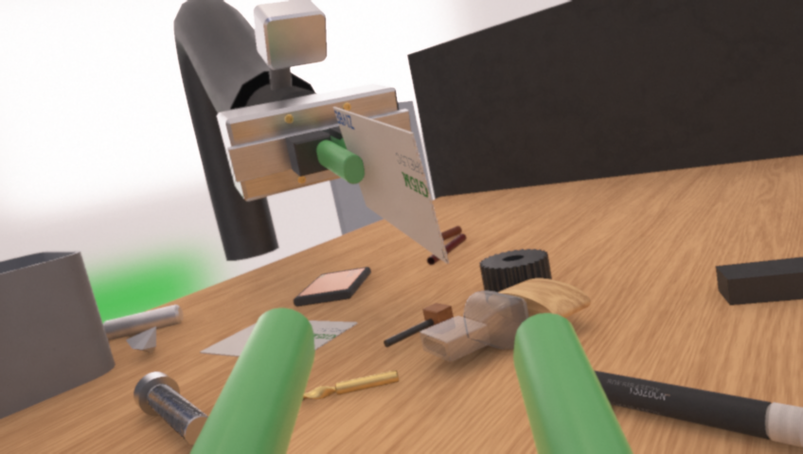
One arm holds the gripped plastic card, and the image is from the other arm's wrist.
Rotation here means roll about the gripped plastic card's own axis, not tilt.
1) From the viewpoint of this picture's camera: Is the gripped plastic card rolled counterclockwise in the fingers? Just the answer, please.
Yes

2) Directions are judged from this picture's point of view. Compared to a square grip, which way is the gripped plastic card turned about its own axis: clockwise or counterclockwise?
Counterclockwise

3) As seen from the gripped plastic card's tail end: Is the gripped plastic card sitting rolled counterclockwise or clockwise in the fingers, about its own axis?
Clockwise
